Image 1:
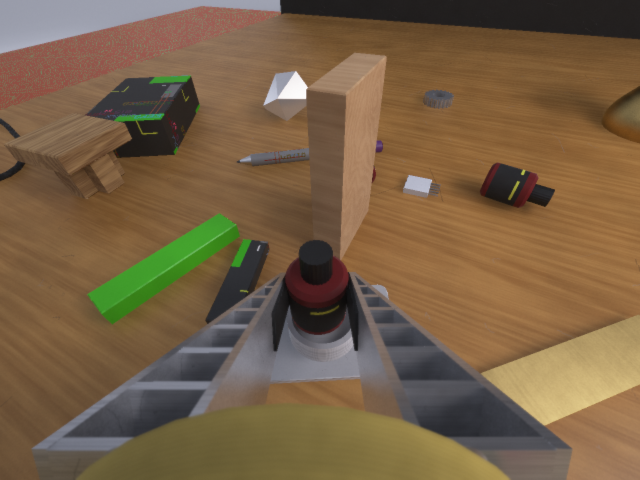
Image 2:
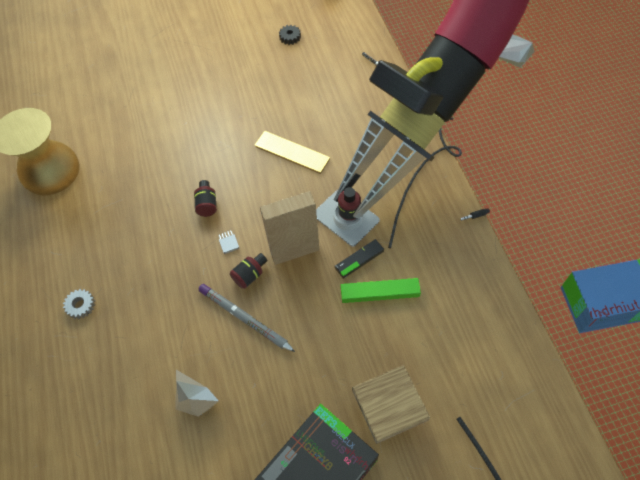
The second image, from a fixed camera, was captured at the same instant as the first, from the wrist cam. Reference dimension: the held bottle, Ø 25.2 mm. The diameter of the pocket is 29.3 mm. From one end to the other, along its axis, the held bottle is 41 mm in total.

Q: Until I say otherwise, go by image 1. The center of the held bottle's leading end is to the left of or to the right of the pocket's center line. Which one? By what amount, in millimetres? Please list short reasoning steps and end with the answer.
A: Bottom at (318, 311), pocket at (322, 313)
Gap along the axis ≈ 1.9 mm
Pushed straight in, it lands at (318, 313)
Its miss has a component of 4.3 px to the left
Scale that way ≈ 2.14 px/mm
Offset = 4.3 / 2.14 = 2.0 mm
Answer: 2.0 mm left
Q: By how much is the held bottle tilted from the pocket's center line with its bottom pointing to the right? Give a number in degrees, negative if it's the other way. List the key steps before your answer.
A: Bottom at (318, 311)
30 mm back along its center line: (316, 271)
If it were straight, that would be at (316, 271)
The difference has a component of 0.0 px to the left
At about 2.55 px/mm, that's 0.0 / 2.55 = 0.0 mm
Its upper end leans asin(0.0 / 30) = 0° that way
Answer: 0
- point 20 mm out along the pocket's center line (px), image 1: (322, 288)
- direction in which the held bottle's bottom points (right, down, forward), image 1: [0.02, 0.70, 0.72]
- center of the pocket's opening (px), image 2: (348, 211)
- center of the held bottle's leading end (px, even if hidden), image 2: (349, 212)
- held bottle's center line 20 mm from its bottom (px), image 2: (349, 202)
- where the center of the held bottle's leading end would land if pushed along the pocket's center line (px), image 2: (349, 212)
